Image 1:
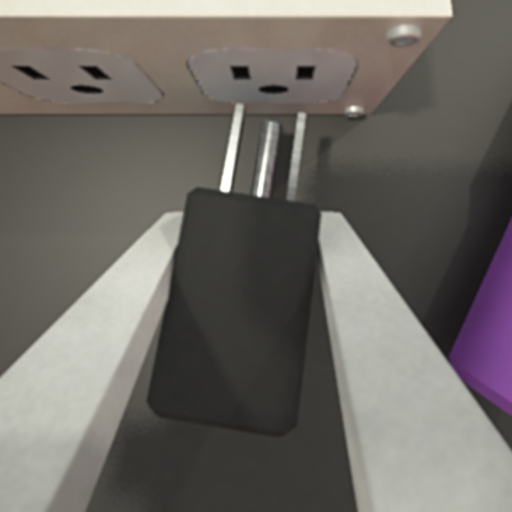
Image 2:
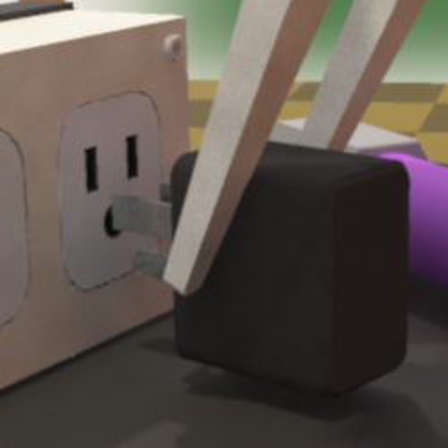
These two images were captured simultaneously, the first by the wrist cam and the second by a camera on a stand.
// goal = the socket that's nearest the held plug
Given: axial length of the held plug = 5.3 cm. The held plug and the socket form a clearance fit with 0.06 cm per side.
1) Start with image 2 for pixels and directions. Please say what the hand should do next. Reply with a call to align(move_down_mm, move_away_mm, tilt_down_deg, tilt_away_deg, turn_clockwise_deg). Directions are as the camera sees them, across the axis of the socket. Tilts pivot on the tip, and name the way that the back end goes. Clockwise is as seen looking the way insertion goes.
align(-6.9, -1.7, -3, 8, 0)
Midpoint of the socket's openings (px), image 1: (273, 81)
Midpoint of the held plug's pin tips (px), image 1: (271, 116)
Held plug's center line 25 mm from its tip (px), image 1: (253, 233)
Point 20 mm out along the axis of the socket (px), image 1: (273, 177)
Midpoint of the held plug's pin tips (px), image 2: (138, 230)
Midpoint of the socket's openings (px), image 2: (113, 190)
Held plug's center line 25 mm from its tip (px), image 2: (241, 252)
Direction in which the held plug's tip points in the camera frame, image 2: [-0.75, -0.17, 0.63]
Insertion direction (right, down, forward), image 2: [-0.84, -0.13, 0.53]
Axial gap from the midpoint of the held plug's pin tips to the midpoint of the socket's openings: 5.7 mm
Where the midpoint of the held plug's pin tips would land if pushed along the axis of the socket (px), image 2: (113, 227)
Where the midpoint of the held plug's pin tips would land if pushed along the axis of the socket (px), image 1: (272, 91)
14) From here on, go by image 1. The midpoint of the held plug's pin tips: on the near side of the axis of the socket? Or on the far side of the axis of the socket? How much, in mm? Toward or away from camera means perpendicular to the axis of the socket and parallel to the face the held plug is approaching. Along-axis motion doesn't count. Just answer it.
Far side, 7.1 mm
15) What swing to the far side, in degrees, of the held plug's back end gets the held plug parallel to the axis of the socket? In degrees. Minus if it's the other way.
-1
